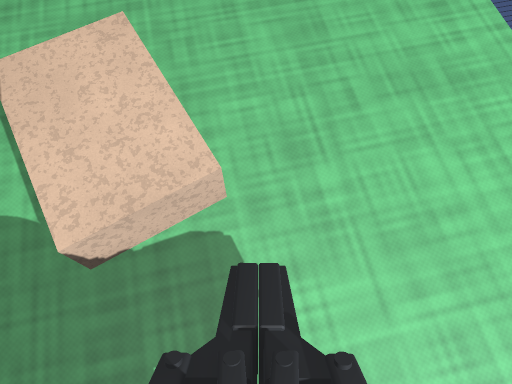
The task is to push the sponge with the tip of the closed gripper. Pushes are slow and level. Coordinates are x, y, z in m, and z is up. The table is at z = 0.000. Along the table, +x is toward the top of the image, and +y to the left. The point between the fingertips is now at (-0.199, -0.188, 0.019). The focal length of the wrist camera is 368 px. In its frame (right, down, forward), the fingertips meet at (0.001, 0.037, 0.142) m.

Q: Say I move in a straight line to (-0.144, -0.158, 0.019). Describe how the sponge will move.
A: It slides, and turns counterclockwise by about 10° (seen from above).
